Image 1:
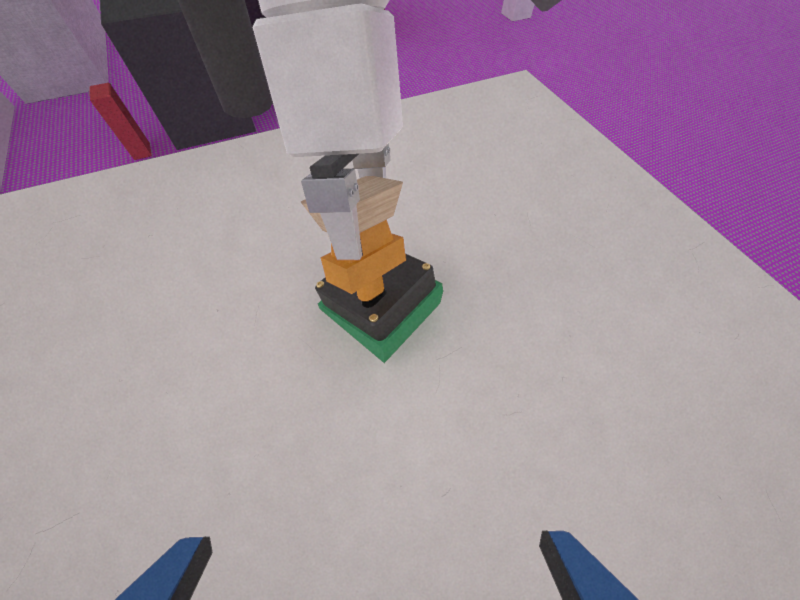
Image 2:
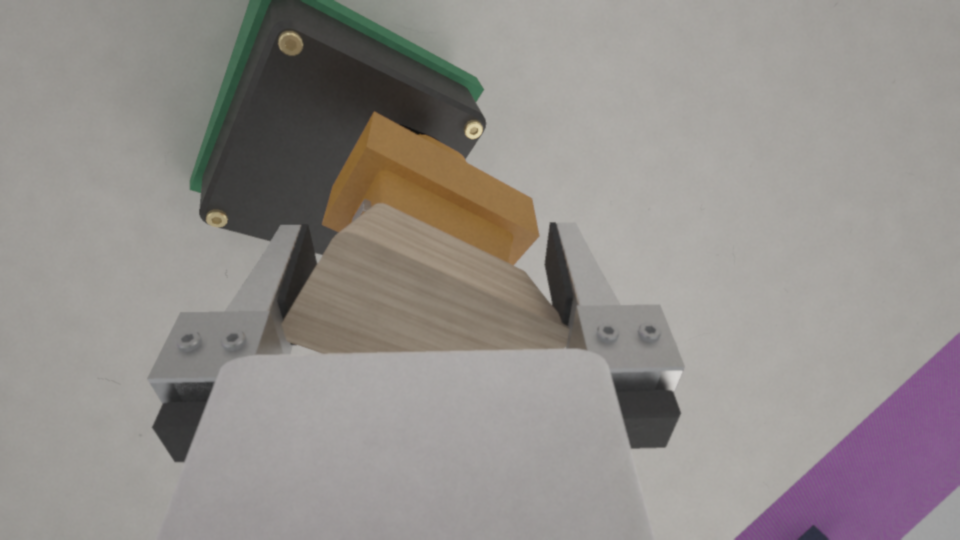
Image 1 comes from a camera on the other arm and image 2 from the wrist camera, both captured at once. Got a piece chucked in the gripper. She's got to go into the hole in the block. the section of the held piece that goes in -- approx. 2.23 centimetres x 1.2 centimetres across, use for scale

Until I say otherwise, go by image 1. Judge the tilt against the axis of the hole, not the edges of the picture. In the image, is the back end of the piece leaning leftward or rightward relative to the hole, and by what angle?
Rightward, 9°
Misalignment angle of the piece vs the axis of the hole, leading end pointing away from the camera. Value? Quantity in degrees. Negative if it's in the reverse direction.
-11
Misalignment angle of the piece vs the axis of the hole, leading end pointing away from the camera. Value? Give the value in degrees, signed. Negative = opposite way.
-11
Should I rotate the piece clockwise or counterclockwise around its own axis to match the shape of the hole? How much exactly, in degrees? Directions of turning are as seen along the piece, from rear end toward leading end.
0°
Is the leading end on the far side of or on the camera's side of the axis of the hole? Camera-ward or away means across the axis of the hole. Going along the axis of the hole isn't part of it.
camera's side
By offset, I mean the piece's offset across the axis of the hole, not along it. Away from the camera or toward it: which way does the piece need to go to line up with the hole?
away
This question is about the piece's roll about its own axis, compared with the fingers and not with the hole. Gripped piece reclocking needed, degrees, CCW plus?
+32°
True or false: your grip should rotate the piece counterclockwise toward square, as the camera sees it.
True
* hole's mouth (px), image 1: [373, 296]
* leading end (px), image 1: [371, 293]
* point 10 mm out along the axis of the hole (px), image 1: [370, 288]
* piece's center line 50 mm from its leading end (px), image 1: [360, 231]
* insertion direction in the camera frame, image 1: [0.19, 0.65, 0.74]
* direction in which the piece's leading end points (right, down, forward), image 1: [0.10, 0.81, 0.58]
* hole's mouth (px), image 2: [411, 147]
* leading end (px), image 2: [435, 158]
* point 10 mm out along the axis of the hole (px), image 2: [417, 164]
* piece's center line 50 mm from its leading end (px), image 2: [432, 256]
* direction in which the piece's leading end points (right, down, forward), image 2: [-0.05, -0.67, 0.74]
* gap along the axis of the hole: 10.8 mm
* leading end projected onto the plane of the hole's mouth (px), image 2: [428, 140]
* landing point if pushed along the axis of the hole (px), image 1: [374, 302]
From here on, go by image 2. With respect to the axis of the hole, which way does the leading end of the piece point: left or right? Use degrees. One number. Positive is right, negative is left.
13
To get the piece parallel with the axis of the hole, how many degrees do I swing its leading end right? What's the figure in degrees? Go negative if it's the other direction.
-13
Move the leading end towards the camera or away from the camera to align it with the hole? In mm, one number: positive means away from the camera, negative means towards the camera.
0.2
